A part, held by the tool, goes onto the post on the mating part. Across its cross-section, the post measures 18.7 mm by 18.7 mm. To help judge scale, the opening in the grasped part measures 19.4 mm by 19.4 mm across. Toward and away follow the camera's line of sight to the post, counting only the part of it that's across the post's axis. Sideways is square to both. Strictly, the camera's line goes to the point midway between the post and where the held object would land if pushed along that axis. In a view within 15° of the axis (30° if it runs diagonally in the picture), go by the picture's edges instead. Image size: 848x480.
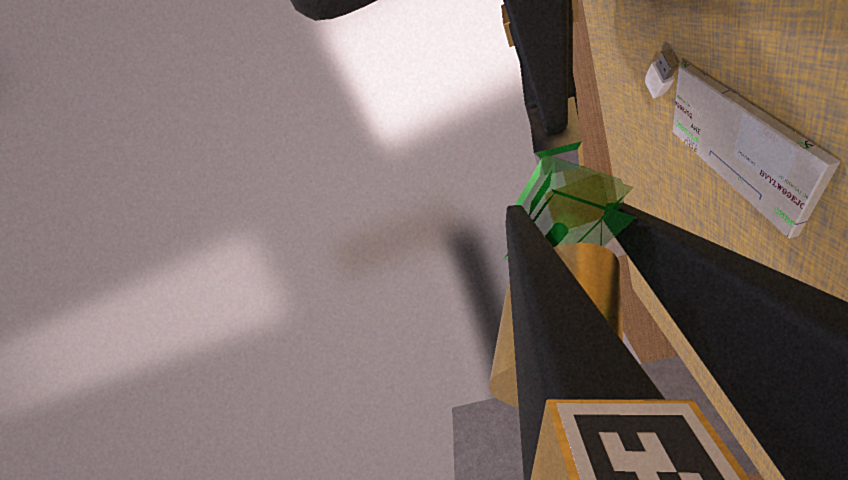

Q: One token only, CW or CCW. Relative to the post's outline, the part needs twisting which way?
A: CCW

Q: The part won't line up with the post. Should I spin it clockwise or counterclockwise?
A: Spin it 32° counterclockwise.

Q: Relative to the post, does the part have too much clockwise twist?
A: Yes.

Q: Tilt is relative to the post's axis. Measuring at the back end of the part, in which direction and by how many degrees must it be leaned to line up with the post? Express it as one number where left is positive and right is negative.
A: -9°

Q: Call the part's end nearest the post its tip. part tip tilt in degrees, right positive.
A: 9

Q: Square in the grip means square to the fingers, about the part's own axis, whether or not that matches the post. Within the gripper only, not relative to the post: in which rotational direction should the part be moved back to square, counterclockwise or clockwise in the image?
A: Counterclockwise

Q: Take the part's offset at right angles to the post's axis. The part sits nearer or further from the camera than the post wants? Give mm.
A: Nearer, 6 mm.

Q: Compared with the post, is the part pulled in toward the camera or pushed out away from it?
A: Pulled in

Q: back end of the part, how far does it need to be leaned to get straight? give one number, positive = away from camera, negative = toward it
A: +21°
